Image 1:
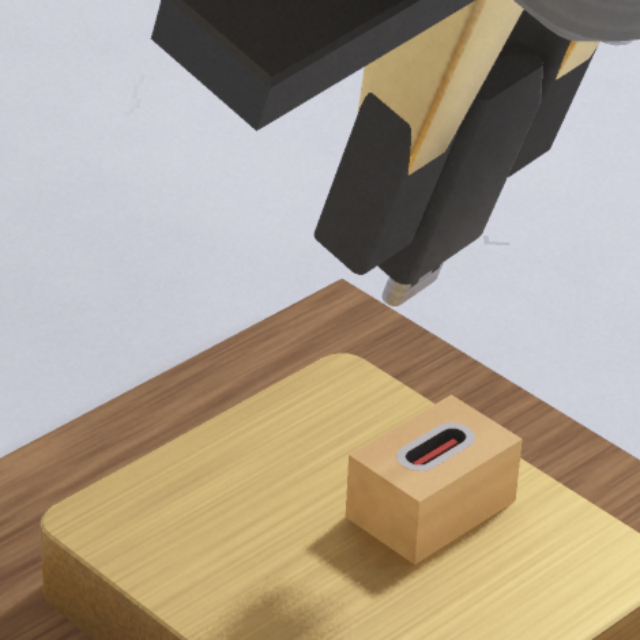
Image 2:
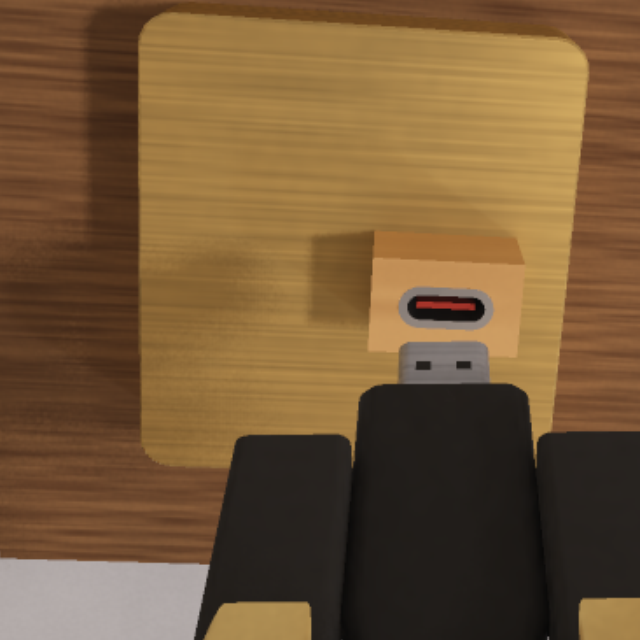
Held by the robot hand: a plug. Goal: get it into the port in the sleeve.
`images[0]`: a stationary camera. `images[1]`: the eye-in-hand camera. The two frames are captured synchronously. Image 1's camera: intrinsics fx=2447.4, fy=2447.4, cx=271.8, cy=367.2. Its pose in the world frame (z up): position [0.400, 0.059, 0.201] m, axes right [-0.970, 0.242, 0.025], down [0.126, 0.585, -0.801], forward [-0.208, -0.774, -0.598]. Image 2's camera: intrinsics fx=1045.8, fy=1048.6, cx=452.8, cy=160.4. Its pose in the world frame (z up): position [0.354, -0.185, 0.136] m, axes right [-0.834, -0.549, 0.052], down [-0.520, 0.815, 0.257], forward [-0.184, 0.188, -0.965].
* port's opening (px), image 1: [436, 446]
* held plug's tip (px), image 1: [409, 287]
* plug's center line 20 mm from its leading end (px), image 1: [460, 164]
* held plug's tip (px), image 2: [443, 349]
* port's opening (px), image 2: [446, 308]
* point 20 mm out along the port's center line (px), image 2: [455, 392]
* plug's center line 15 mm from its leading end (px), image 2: [444, 479]
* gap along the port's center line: 20.6 mm
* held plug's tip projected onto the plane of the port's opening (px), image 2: [435, 270]
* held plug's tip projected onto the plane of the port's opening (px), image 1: [398, 433]

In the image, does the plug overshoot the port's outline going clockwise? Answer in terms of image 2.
No.

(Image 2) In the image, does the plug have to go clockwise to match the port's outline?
Yes.

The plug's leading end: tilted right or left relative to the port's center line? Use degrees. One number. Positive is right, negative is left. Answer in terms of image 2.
4

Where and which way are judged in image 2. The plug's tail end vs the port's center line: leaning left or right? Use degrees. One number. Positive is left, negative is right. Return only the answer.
4

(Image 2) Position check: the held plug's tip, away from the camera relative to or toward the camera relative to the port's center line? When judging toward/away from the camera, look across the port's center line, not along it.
toward

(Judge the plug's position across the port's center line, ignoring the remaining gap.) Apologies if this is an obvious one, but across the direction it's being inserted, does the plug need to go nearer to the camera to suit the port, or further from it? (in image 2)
further

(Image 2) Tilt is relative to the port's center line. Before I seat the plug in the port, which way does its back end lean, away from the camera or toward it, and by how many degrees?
Away from the camera, by 18 degrees.
